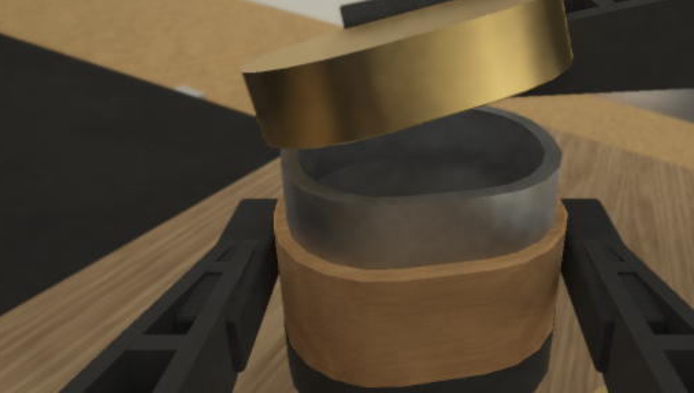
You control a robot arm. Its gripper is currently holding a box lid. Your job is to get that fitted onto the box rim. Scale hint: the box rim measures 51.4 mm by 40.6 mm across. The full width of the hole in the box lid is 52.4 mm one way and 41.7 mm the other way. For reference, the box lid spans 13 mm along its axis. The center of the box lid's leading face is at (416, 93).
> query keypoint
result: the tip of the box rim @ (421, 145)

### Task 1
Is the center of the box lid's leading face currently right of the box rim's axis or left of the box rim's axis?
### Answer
left

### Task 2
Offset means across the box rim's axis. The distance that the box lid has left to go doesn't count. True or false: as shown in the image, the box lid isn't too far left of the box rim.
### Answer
False

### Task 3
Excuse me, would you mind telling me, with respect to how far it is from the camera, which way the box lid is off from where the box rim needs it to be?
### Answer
Too far from the camera

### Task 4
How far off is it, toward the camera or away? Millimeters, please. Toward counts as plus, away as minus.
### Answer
-3.7 mm

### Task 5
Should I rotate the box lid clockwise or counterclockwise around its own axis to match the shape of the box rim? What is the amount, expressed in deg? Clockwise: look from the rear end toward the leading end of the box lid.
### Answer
0 deg

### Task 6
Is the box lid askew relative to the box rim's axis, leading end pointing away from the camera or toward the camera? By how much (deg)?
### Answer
9 deg toward

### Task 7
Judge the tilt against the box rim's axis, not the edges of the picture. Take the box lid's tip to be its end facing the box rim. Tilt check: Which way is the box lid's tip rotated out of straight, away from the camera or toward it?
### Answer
The tip is rotated 9° toward the camera.

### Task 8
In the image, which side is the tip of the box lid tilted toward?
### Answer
Right

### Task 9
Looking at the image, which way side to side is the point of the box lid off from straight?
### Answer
Right

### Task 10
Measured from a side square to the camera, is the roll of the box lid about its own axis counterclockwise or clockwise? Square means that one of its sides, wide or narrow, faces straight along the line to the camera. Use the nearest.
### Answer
counterclockwise

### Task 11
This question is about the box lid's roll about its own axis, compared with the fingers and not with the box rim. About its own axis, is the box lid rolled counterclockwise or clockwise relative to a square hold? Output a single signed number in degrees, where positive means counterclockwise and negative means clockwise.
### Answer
+3

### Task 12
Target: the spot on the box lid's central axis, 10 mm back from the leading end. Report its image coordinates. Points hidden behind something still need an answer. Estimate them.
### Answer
(402, 40)

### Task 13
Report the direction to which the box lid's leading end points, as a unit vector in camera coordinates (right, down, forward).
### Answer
[0.24, 0.93, 0.29]

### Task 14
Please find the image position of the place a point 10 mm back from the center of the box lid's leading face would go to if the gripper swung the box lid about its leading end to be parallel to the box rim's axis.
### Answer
(416, 40)

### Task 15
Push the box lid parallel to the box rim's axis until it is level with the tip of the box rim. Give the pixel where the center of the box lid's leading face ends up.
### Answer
(415, 137)

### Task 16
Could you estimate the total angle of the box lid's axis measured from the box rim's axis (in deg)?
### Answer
17
